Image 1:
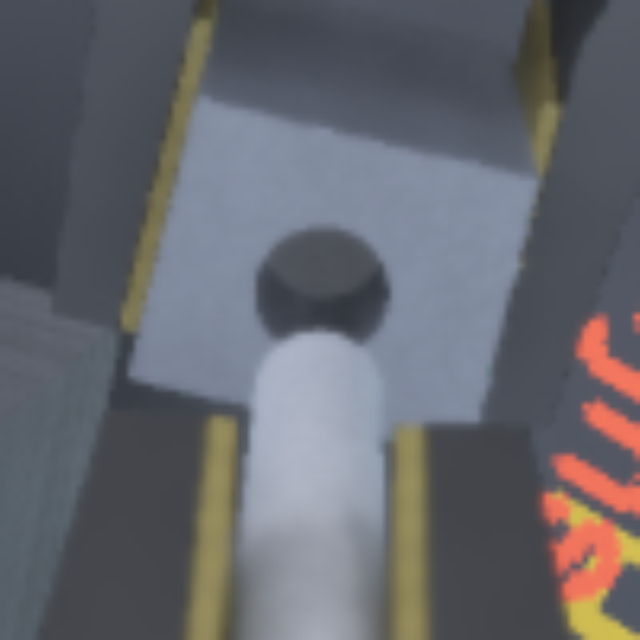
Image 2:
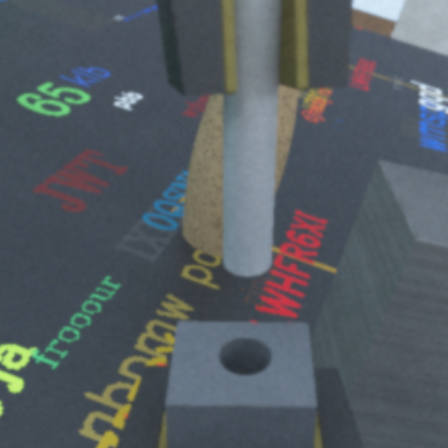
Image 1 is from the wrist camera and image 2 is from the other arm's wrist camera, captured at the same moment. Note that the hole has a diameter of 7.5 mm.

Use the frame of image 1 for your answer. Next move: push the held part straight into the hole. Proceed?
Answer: Yes. It's lined up and straight, so push it straight in.
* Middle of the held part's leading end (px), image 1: (317, 392)
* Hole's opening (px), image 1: (321, 293)
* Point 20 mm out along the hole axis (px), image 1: (316, 421)
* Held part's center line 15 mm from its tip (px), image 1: (313, 510)
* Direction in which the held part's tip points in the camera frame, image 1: [-0.01, -0.06, 1.00]
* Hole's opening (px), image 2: (245, 355)
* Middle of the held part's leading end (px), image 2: (247, 261)
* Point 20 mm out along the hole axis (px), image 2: (247, 235)
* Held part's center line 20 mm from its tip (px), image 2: (250, 119)
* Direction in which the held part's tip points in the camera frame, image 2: [-0.02, 0.88, 0.47]
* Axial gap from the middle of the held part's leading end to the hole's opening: 16 mm
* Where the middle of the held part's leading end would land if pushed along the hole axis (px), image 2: (245, 355)
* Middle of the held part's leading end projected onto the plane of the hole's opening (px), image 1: (321, 293)
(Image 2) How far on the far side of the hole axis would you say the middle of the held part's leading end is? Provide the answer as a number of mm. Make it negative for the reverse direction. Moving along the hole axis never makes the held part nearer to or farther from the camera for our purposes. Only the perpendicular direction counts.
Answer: 0
